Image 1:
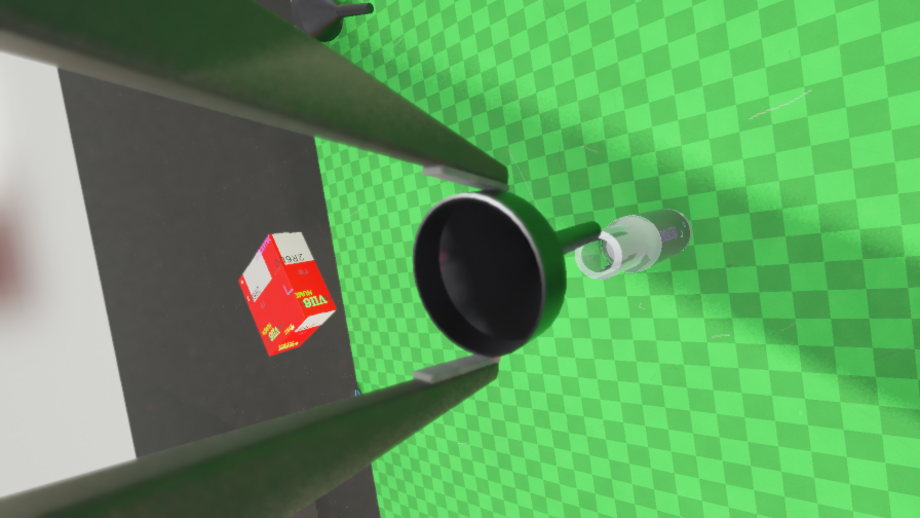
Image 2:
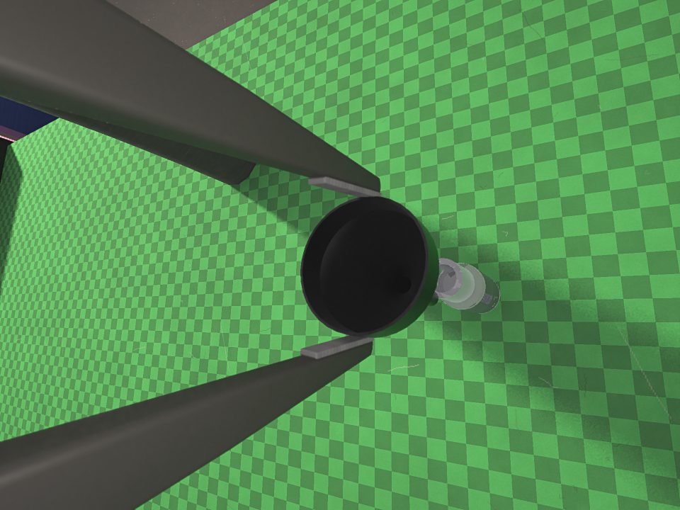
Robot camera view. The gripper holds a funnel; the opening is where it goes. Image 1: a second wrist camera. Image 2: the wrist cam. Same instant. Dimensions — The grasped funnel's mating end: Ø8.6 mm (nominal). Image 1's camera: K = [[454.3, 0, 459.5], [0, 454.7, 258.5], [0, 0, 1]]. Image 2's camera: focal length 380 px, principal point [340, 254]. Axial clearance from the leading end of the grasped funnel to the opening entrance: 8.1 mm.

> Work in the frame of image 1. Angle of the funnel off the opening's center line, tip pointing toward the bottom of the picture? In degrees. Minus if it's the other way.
-4
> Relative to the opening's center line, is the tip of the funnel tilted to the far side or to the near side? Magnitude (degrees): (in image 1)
near side, 1°
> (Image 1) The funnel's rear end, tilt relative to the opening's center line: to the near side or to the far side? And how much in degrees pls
far side, 1°
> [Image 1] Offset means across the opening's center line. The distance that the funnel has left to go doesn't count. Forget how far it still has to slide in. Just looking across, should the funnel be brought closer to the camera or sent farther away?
farther away
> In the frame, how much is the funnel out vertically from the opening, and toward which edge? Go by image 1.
9.3 mm, toward the top edge
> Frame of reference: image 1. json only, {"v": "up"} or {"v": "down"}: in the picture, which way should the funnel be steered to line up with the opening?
{"v": "down"}
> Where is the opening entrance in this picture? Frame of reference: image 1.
[597, 255]
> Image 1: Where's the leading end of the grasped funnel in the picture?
[592, 230]
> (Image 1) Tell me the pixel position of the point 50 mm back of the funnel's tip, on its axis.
[515, 260]
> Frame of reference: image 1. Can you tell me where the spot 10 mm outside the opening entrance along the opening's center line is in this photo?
[586, 259]
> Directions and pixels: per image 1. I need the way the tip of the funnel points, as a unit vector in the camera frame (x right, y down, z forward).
[0.64, -0.21, 0.74]
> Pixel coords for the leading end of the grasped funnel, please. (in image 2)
[430, 298]
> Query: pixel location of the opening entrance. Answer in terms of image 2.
[441, 278]
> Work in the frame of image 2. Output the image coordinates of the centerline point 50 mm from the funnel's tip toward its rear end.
[385, 276]
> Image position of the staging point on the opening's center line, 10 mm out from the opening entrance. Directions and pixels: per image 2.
[435, 275]
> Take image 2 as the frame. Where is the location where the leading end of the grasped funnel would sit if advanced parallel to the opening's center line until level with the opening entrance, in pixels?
[436, 299]
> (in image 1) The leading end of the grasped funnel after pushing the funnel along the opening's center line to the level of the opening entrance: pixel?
[601, 228]
